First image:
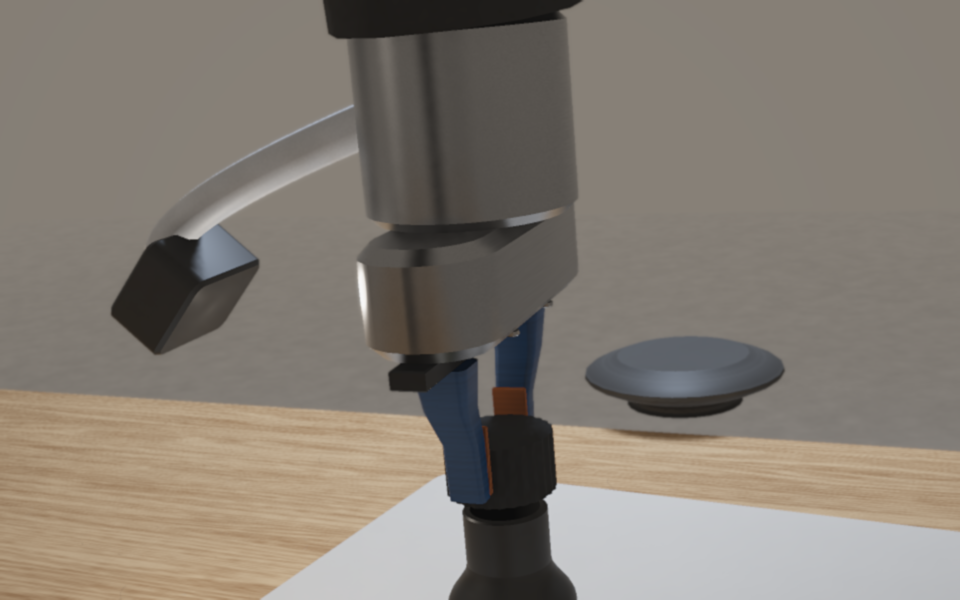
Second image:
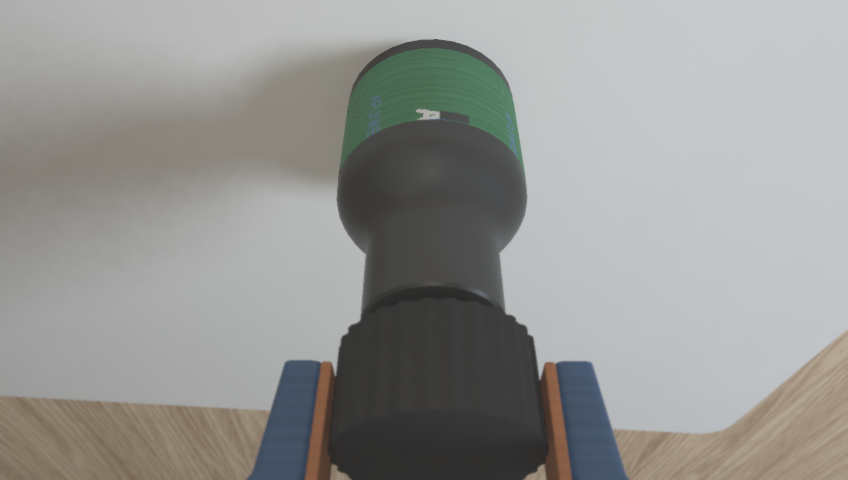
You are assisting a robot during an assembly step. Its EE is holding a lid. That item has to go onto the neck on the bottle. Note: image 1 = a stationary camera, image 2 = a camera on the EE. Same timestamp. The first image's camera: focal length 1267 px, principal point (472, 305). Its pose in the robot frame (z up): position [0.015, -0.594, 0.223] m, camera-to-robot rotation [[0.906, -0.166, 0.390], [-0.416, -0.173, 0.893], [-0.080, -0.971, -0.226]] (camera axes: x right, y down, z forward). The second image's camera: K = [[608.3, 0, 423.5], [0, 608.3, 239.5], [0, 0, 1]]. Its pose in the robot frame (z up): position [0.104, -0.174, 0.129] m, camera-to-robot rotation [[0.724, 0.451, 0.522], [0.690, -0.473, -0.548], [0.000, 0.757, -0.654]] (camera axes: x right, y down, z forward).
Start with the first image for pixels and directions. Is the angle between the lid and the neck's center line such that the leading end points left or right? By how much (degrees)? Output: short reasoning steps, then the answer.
Leading end at (501, 487)
10 mm back along its center line: (499, 458)
If it were straight, that would be at (499, 458)
The difference has a component of 0.1 px left
At about 3.11 px/mm, that's 0.1 / 3.11 = 0.0 mm
Its tail end leans asin(0.0 / 10) = 0° that way
Answer: 0°
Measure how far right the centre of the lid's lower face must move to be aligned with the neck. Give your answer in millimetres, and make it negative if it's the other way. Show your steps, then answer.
Leading end at (501, 487), neck at (504, 506)
Gap along the axis ≈ 6.3 mm
Pushed straight on, it lands at (503, 506)
Its miss has a component of 1.5 px left
Scale that way ≈ 3.09 px/mm
Offset = 1.5 / 3.09 = 0.5 mm
Answer: 0.5
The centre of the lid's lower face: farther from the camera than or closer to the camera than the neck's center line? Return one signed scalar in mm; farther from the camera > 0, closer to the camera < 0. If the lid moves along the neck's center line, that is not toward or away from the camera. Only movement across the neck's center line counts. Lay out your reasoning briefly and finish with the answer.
The first image: leading end at (501, 487), neck at (504, 506)
The second image: leading end at (436, 354), neck at (433, 327)
Let g be the gap along the axis, d the offset away from the first image's camera, and s the offset to the right in the first image
s ≈ -0.5 mm
In the first image it looks 6.1 mm out along the axis: 0.93 g + 0.38 d = 6.1
In the second image it looks 0.6 mm across the axis (right is positive): 0.93 d + 0.36 s = 0.6
Solving: g = 6.2 mm, d = 0.8 mm
Answer: 0.8
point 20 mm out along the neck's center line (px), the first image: (500, 448)
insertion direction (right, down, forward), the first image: [0.08, 0.97, 0.23]
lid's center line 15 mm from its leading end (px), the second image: (438, 433)
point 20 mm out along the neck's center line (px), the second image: (434, 428)
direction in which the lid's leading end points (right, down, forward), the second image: [0.00, -0.75, 0.66]
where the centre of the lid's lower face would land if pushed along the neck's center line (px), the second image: (436, 325)
